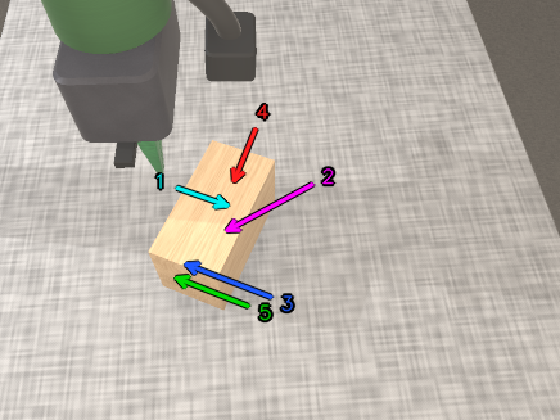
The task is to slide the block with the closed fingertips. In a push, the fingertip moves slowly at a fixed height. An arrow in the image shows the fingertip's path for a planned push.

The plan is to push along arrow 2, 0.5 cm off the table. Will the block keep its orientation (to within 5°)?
No
